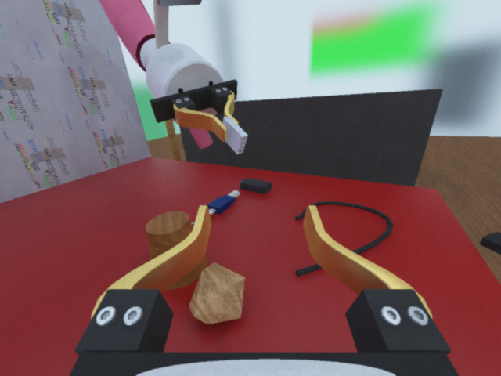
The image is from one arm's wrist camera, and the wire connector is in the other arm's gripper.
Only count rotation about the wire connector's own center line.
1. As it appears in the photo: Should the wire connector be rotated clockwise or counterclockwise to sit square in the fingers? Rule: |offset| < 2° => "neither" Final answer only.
Counterclockwise
